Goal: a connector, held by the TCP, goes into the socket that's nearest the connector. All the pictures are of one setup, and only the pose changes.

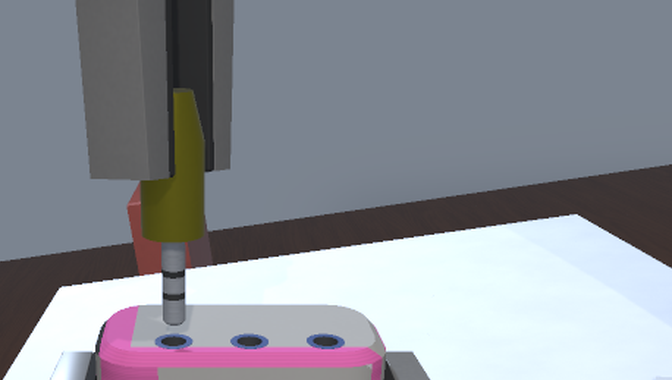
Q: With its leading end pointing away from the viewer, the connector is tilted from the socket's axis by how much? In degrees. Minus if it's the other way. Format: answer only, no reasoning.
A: +0.2
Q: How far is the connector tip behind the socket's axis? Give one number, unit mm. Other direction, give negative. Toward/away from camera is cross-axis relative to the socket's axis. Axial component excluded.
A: -0.1

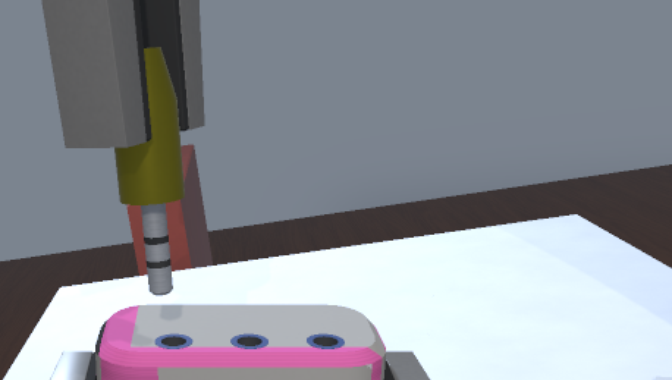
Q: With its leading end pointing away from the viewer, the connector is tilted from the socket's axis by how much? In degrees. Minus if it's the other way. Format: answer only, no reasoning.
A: -3.4
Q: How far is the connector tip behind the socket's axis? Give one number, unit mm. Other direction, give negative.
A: -2.5

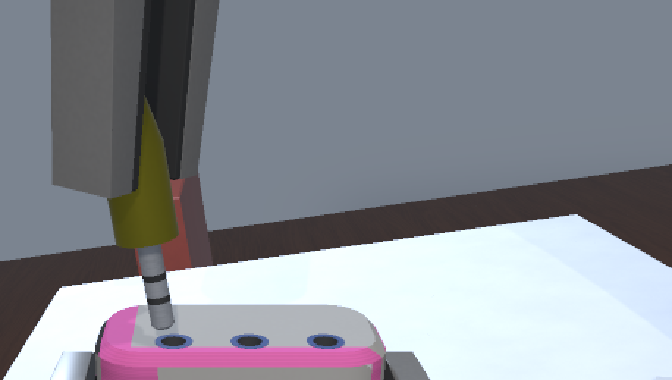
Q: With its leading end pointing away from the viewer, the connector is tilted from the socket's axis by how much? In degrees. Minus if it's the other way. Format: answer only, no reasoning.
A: -0.4
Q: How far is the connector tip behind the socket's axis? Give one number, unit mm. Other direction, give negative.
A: -1.3
